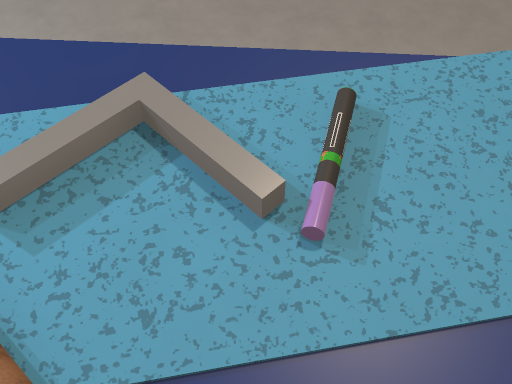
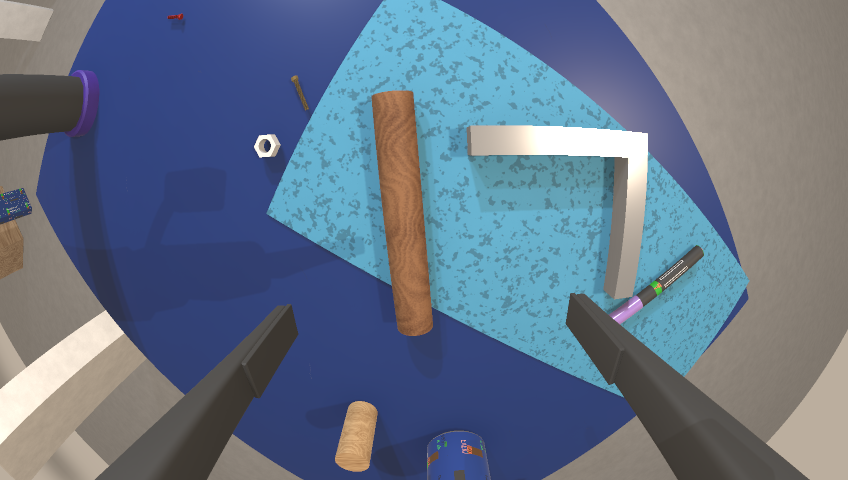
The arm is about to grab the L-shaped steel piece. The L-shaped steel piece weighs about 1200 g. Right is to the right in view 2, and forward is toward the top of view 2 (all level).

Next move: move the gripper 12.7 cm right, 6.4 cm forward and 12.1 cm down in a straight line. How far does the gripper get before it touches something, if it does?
All the way
